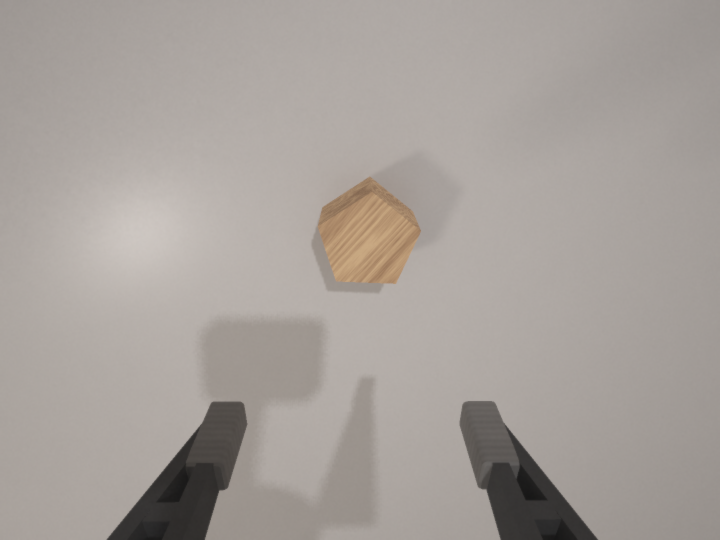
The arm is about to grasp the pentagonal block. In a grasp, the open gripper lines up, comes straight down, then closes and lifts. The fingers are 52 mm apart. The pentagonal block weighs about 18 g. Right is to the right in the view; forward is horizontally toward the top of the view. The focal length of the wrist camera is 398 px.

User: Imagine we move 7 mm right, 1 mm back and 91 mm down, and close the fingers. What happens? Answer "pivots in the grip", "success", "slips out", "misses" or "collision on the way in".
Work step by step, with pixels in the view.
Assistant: Open fingertips: (312, 259) and (428, 259)
Their height above the table: 16 mm
Way in: clear.
The fingers overlap it by 10 mm from their tips.
Width at the pads: 31 mm
Once gripped, the pads press on it about 20° from head-on.
Weight: about 18 g
Center of mass: (367, 233), 11 mm horizontally from the middle of where it's gripped
The pads can hold that.
Answer: success

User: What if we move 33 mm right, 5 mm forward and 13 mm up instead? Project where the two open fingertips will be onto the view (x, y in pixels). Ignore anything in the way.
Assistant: (385, 441) and (633, 440)

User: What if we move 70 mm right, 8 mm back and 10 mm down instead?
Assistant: (512, 405) and (698, 405)
